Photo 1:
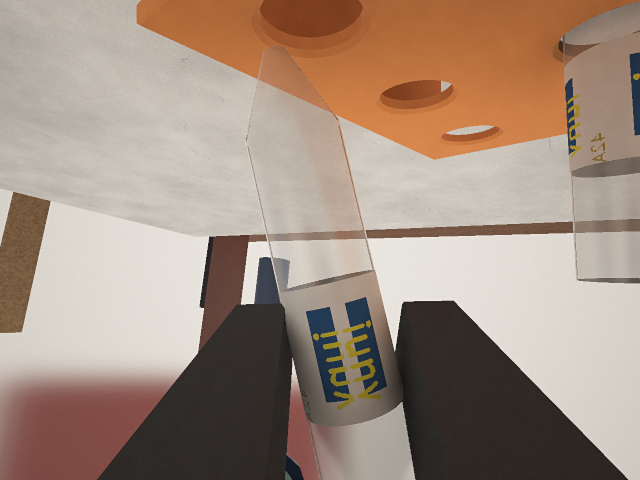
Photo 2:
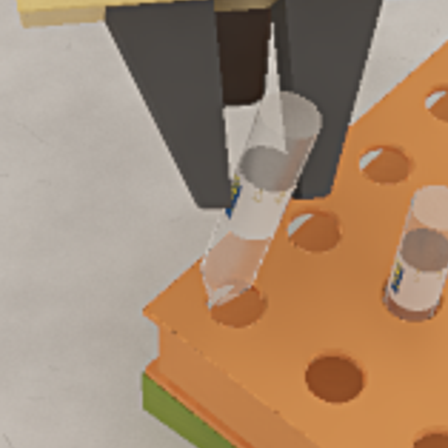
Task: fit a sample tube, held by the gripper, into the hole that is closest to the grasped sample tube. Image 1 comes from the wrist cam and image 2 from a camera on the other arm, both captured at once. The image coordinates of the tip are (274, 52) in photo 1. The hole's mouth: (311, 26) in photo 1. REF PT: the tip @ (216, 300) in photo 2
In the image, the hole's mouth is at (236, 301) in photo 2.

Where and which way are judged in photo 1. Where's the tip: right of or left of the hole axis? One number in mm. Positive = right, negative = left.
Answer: -5.4

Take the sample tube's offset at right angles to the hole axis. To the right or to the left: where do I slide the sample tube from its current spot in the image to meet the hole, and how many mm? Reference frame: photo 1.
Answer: To the right, 5.4 mm

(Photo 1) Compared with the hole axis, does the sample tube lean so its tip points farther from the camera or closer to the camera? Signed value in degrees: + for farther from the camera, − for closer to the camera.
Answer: 1

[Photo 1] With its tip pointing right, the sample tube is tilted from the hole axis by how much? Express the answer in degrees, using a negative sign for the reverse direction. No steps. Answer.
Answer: -12

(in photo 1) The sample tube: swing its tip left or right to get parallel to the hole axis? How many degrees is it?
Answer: 12° right

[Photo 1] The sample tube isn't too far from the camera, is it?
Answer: Yes, it is.
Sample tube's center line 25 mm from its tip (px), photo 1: (313, 221)
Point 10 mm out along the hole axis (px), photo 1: (312, 95)
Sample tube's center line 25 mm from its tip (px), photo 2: (240, 240)
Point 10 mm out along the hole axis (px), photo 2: (237, 279)
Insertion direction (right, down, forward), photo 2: [-0.04, 0.57, 0.82]
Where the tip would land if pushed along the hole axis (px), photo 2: (215, 307)
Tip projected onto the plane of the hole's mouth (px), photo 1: (273, 32)
